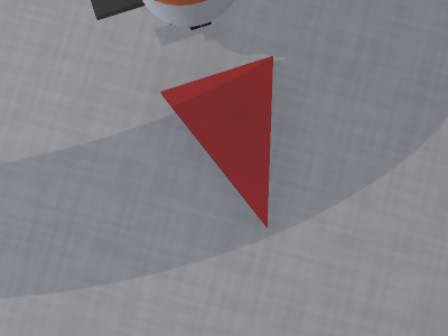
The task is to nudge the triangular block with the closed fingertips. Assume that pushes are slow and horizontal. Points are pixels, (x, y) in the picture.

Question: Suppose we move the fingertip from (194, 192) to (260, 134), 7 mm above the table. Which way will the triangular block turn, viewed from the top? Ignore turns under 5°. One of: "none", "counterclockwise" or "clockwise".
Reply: counterclockwise
